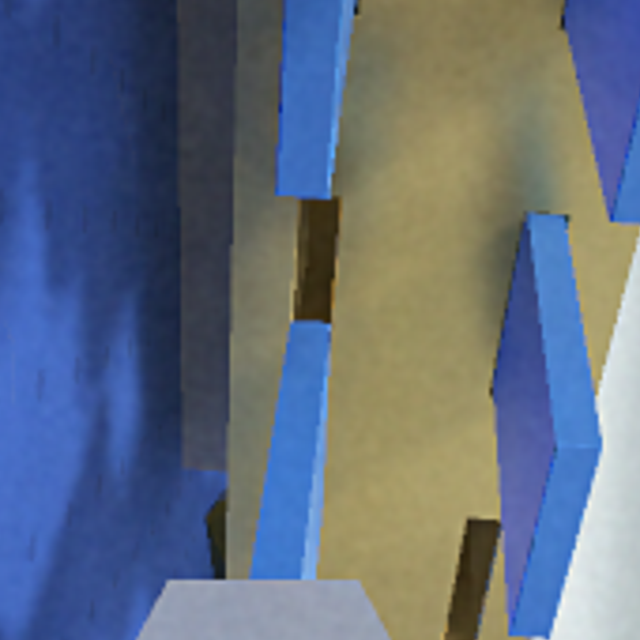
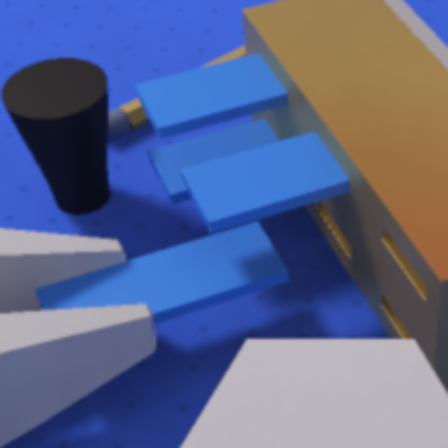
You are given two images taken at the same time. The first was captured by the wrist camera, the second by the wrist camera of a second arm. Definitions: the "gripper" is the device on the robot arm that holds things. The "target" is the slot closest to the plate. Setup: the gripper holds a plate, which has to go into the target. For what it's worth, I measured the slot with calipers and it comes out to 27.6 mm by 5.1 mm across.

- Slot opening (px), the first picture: (313, 293)
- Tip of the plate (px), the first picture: (307, 418)
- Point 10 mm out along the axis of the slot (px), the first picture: (307, 336)
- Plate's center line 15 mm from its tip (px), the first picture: (297, 501)
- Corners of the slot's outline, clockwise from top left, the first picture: (300, 195), (340, 198), (325, 381), (289, 378)
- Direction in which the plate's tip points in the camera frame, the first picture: [0.10, -0.65, 0.75]
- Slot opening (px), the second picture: (333, 227)
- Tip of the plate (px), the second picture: (273, 250)
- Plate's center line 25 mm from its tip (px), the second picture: (200, 273)
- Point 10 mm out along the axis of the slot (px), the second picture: (305, 236)
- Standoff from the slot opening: 22.6 mm
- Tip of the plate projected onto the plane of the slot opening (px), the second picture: (337, 230)
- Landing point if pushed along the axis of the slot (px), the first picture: (320, 314)

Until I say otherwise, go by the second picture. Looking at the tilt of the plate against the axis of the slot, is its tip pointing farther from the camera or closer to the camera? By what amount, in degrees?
0°

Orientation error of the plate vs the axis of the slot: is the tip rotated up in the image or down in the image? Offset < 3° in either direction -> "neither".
neither

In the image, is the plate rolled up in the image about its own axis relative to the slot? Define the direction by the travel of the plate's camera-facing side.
Yes

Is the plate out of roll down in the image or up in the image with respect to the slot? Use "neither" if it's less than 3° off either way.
neither

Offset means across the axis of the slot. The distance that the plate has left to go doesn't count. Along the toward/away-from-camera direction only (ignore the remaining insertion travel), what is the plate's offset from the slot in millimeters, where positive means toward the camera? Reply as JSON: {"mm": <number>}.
{"mm": 3.1}
